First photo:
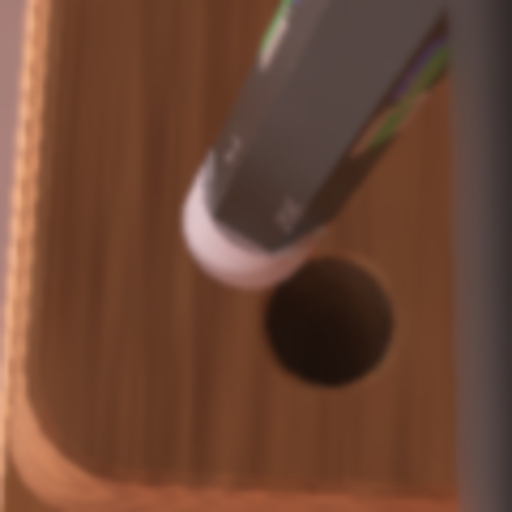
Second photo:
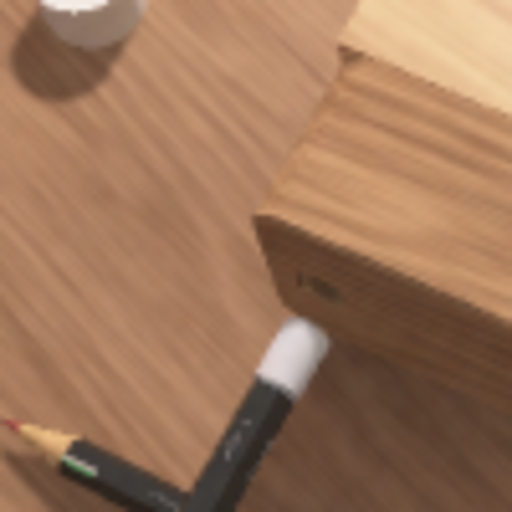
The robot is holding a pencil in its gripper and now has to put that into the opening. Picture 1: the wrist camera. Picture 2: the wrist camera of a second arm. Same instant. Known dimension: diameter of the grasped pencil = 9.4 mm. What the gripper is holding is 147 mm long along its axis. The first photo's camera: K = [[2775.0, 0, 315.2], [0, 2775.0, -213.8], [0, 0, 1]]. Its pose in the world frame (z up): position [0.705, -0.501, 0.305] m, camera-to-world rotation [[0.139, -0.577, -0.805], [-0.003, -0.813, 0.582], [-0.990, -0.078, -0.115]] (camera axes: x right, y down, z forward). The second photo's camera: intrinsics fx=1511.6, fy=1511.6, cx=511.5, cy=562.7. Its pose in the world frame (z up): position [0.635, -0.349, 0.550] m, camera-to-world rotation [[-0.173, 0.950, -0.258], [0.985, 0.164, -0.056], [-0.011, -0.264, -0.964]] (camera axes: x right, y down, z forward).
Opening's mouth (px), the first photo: (330, 320)
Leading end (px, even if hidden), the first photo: (248, 224)
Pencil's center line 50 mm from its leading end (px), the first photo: (348, 61)
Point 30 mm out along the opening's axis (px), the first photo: (394, 252)
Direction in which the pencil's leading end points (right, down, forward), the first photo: [-0.13, 0.33, 0.93]
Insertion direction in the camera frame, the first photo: [-0.13, 0.33, 0.93]
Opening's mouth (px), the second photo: (319, 288)
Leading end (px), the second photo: (310, 327)
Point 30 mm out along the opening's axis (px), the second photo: (246, 417)
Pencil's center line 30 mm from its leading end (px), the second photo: (234, 462)
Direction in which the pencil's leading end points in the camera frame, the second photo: [0.44, -0.87, 0.23]
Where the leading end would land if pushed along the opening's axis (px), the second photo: (336, 281)
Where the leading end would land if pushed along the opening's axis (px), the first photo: (232, 250)
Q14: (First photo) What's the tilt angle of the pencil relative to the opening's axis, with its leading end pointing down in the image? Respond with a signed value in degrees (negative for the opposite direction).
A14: 0
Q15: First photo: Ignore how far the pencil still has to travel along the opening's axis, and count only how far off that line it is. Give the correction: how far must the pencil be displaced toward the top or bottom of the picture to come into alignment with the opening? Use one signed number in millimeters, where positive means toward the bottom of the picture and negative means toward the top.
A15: +5 mm
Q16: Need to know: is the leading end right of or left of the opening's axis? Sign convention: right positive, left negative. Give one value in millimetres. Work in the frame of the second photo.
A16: 2
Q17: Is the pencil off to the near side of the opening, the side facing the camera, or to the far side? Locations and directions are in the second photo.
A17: near
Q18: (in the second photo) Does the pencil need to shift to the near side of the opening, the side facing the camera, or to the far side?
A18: far
